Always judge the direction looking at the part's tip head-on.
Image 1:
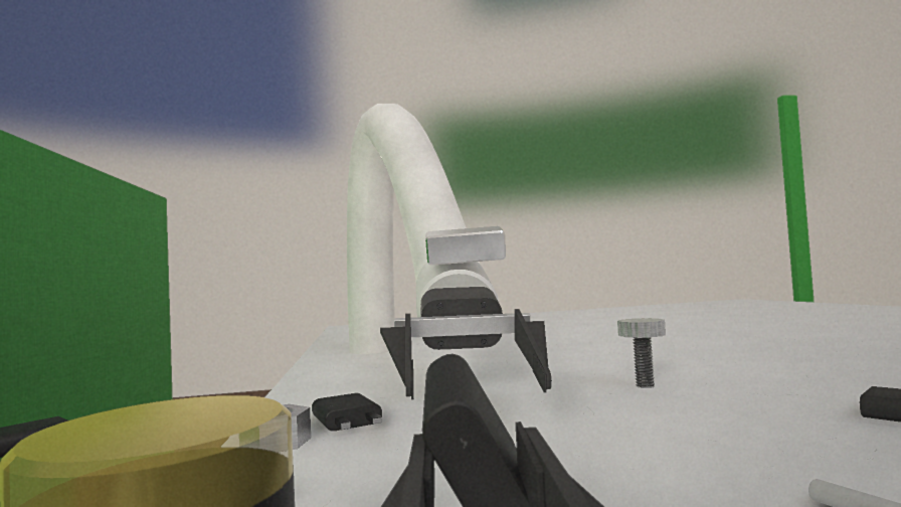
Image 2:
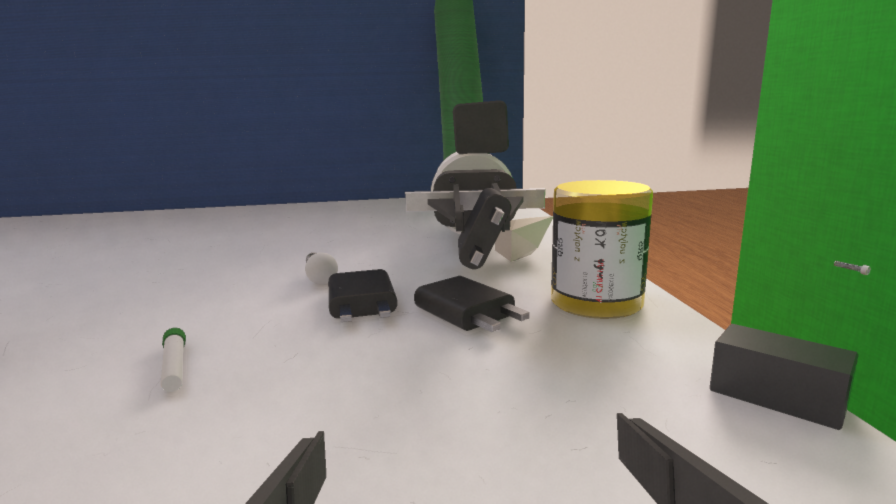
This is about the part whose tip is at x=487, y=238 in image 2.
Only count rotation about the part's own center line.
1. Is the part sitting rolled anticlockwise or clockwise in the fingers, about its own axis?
Clockwise
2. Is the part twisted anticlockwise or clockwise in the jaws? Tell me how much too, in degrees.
27 degrees clockwise
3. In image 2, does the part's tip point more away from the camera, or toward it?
Toward
